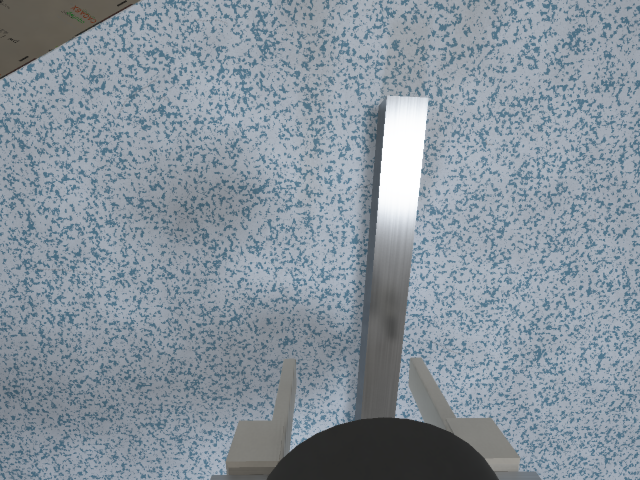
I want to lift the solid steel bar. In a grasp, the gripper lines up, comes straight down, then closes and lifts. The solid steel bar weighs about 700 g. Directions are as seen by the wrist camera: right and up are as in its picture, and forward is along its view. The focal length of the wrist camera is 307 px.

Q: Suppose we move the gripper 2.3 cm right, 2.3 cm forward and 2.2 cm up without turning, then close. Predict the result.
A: It's held firmly, and lifts cleanly.

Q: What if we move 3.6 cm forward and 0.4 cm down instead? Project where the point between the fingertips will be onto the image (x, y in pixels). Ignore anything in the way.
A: [346, 353]

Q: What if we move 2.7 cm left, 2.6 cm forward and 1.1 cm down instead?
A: [299, 372]

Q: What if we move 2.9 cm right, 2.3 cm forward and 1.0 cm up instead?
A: [400, 336]

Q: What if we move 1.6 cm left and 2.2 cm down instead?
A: [320, 418]

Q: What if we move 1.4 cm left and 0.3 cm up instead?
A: [324, 365]
